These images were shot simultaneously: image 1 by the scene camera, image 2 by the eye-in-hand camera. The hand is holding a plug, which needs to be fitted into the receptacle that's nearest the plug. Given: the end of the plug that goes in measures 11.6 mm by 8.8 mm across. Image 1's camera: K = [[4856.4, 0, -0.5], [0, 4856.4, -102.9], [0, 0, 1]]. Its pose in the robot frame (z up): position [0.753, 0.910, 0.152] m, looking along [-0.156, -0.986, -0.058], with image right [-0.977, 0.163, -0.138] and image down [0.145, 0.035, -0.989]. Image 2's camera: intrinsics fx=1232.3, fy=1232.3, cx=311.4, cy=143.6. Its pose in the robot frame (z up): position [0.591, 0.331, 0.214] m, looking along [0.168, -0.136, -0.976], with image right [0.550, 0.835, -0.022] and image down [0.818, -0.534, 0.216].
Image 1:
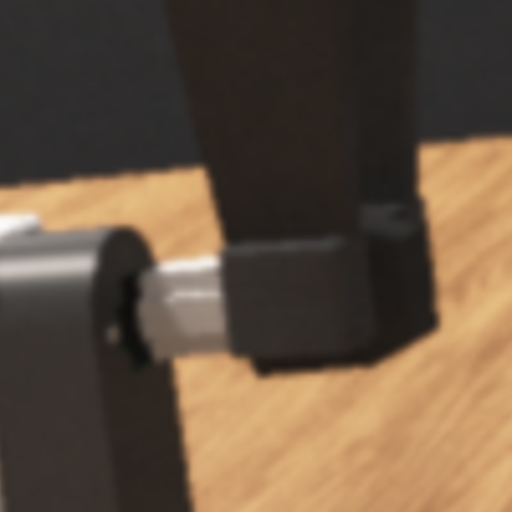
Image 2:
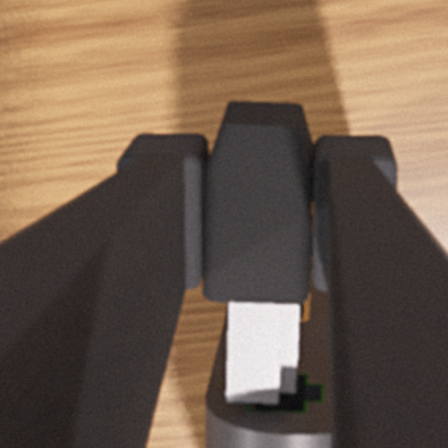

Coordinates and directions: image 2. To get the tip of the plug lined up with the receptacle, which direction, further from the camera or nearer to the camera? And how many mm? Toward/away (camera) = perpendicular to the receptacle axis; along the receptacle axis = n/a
Further, 0.3 mm
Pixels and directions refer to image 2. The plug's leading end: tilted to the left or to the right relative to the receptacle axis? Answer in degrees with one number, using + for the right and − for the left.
-1
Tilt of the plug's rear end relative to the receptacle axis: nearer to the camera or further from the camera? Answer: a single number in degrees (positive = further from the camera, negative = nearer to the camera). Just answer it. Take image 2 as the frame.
-2
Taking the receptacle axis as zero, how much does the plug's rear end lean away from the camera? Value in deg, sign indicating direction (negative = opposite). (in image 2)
-2
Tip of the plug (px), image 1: (155, 312)
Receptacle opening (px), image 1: (137, 321)
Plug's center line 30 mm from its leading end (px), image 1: (364, 290)
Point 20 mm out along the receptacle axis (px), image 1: (278, 311)
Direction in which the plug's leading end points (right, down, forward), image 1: [-0.88, 0.13, 0.45]
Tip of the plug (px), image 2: (254, 384)
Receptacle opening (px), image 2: (278, 392)
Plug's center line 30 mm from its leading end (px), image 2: (261, 170)
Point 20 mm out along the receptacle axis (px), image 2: (280, 251)
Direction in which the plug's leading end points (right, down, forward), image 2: [-0.04, 0.97, 0.25]
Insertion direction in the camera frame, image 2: [-0.02, 0.98, 0.22]
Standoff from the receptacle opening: 1.3 mm
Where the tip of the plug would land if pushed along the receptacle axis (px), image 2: (254, 393)
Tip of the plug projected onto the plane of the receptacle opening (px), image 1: (146, 312)
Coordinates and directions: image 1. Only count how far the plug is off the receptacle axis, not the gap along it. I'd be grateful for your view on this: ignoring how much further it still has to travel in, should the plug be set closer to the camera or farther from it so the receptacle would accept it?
closer
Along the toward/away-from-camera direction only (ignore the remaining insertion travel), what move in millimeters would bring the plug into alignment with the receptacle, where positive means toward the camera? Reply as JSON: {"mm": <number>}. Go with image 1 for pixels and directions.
{"mm": 3.2}
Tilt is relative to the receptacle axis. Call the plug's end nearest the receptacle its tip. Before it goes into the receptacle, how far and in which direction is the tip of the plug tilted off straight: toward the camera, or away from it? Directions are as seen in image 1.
2° away from the camera
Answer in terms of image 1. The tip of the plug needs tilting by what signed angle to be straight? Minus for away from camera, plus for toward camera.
+2°
